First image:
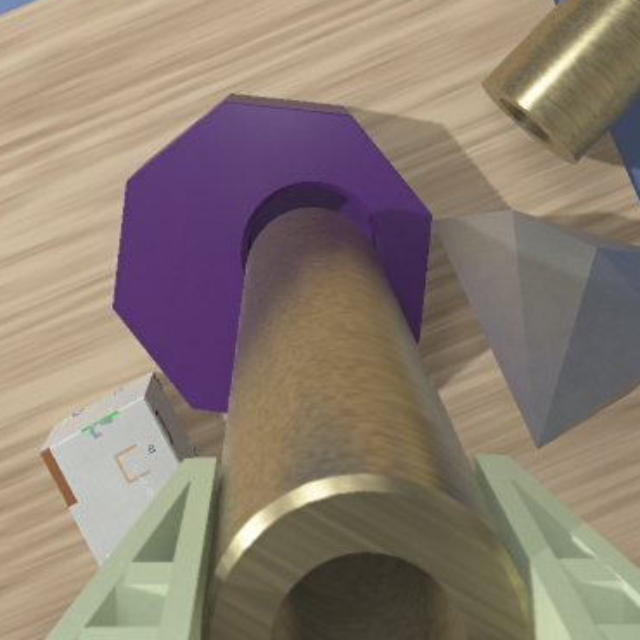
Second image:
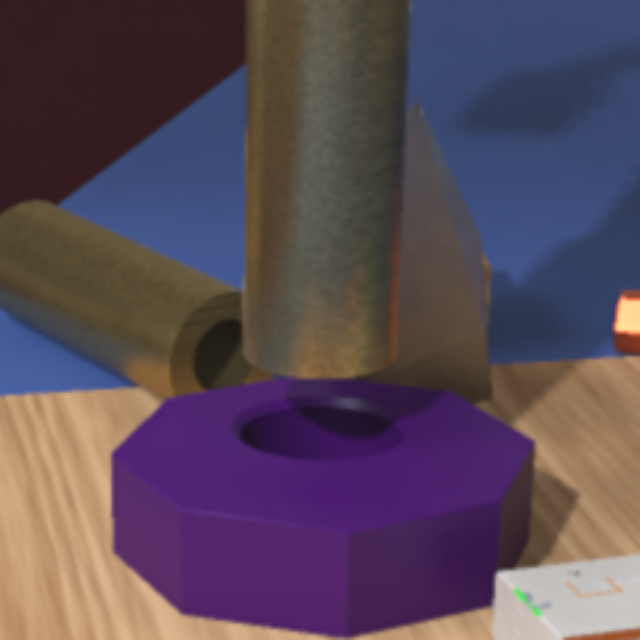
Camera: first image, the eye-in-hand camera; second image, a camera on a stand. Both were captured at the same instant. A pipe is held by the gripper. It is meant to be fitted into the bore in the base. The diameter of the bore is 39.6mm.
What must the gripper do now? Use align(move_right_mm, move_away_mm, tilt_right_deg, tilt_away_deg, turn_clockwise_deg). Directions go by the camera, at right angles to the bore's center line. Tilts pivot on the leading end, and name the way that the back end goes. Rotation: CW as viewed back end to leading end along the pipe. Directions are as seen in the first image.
align(0.8, 0.7, 0, 0, 0)
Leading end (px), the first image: [312, 274]
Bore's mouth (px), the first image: [311, 252]
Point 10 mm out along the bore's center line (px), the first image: [313, 264]
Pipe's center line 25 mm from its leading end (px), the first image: [318, 311]
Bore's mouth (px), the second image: [320, 427]
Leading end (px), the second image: [319, 353]
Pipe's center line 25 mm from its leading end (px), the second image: [322, 251]
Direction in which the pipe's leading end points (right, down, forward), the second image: [0.02, 0.89, 0.45]
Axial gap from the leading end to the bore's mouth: 19.3 mm
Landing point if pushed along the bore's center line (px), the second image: [318, 428]
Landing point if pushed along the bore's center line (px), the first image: [309, 251]

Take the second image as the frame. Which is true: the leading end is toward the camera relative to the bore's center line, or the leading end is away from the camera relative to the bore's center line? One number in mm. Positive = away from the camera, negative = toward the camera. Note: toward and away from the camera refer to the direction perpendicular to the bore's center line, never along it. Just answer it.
-0.8
